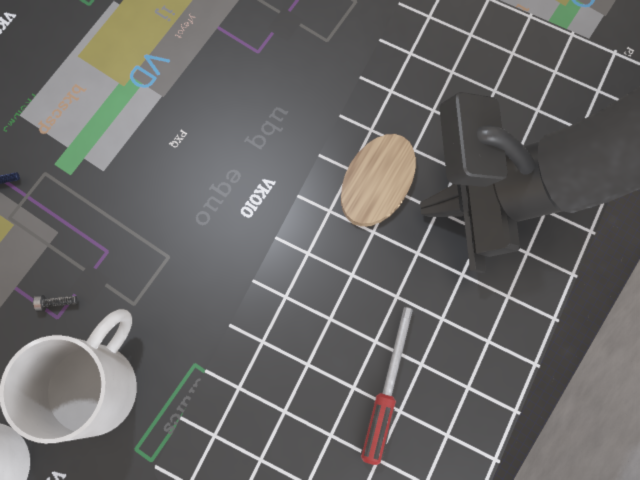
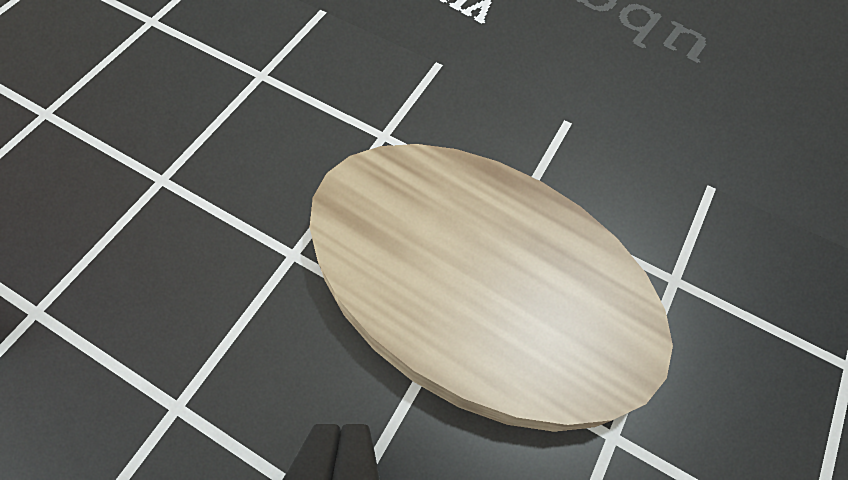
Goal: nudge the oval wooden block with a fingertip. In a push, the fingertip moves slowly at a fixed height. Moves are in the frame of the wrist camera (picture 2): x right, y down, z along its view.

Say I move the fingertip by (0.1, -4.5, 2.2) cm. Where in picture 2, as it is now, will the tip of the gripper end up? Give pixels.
(358, 246)

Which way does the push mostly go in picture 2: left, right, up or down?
up

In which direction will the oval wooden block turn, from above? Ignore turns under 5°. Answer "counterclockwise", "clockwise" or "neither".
clockwise
